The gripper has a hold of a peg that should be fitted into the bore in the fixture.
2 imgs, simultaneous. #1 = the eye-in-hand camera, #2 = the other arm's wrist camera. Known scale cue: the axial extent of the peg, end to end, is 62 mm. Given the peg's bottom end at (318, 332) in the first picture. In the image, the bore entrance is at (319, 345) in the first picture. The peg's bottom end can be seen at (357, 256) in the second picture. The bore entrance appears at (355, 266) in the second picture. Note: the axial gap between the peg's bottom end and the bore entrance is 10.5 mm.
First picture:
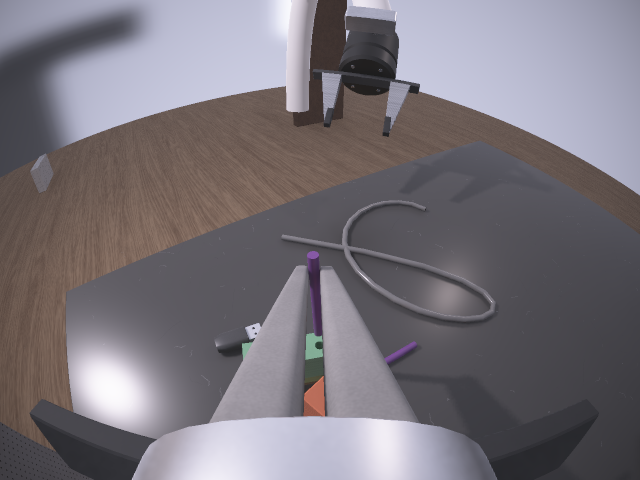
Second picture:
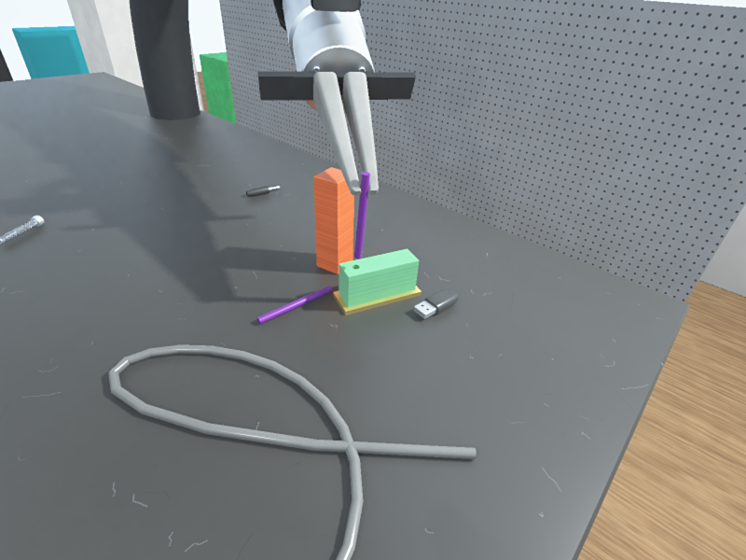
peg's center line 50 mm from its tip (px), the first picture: (314, 274)
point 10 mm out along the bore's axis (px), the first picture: (319, 336)
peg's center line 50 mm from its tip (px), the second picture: (364, 191)
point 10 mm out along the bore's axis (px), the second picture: (356, 255)
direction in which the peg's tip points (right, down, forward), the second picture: [-0.10, 0.80, 0.59]
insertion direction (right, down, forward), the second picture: [-0.05, 0.81, 0.58]
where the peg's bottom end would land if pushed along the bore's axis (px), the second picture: (357, 268)
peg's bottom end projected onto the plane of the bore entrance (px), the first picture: (318, 341)
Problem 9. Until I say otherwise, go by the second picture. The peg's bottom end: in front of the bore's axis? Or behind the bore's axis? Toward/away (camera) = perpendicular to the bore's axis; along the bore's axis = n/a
in front
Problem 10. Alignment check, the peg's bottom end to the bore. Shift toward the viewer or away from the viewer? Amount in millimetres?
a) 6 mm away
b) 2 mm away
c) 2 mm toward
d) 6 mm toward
b
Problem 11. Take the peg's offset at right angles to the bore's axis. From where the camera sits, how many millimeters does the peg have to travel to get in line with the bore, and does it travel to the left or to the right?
1 mm, to the left
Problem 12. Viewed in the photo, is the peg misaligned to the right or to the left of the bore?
Right
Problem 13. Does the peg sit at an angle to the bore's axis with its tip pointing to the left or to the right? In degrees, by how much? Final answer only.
left, 3 deg
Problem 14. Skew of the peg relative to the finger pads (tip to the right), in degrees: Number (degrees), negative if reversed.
-3
